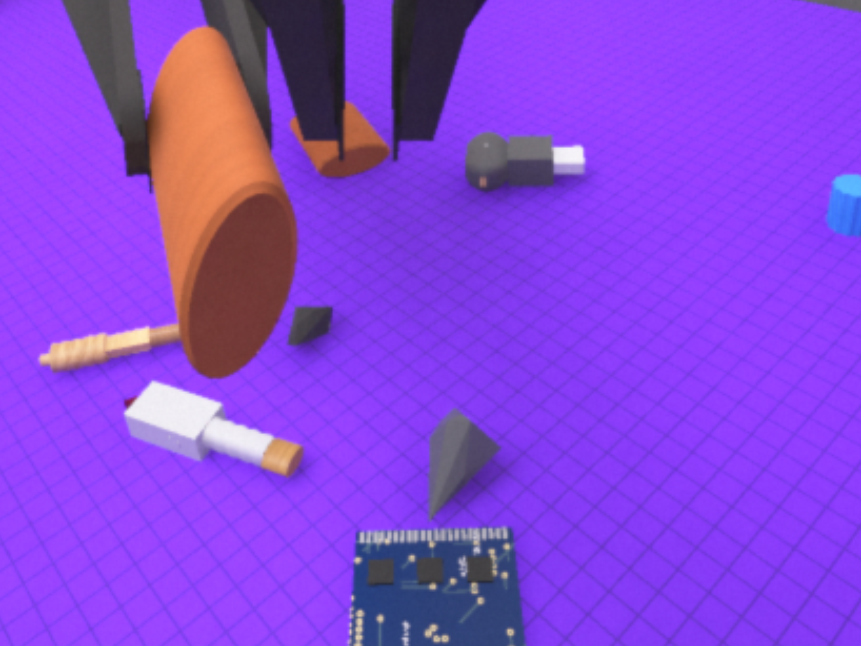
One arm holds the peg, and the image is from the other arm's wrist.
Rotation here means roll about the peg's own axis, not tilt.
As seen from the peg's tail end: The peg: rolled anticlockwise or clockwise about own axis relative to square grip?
Anticlockwise
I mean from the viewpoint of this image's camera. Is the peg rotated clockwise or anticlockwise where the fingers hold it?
Clockwise
